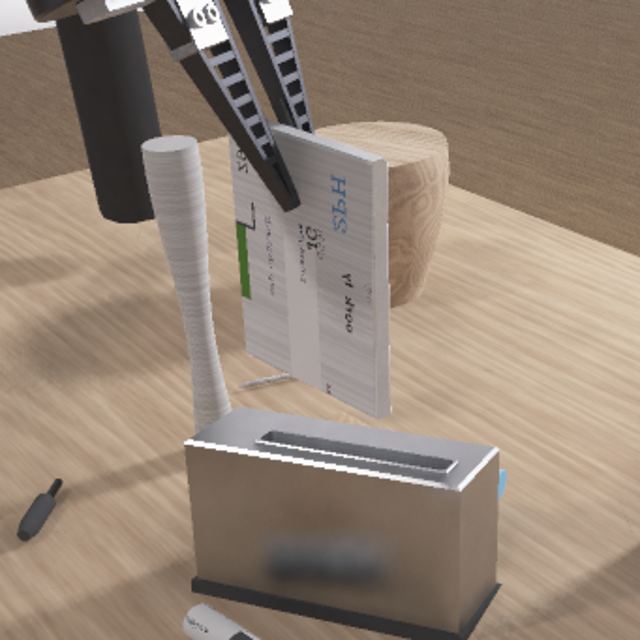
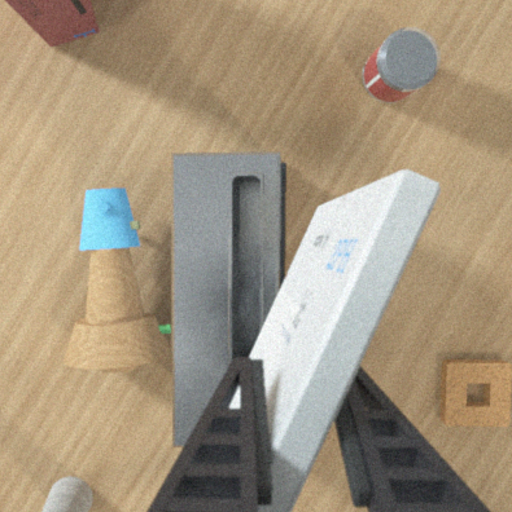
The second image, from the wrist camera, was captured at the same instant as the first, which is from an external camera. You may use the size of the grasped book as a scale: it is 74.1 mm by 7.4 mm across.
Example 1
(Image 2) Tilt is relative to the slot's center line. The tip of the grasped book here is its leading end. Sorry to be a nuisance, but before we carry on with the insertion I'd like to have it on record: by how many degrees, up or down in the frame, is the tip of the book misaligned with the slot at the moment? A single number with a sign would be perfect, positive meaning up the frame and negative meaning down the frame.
-2°
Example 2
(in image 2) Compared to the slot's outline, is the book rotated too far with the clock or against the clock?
with
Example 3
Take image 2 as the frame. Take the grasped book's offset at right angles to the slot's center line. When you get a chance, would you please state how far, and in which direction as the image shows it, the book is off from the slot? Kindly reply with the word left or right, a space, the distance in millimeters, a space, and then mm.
right 13.2 mm
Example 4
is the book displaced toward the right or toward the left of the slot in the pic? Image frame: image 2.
toward the right
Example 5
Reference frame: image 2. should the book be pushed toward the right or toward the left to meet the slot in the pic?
toward the left
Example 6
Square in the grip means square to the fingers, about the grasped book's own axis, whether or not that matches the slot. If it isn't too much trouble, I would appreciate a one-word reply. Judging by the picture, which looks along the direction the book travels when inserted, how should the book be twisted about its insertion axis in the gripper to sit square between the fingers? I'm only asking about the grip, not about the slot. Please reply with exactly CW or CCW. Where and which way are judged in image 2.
CCW
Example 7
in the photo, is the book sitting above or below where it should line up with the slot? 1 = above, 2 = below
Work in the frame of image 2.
2
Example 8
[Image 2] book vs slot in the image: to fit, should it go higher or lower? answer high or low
high
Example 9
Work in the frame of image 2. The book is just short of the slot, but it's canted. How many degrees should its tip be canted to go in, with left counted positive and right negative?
-5°
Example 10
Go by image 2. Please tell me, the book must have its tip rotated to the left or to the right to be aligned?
To the right.
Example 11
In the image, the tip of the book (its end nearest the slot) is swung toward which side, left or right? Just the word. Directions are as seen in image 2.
left
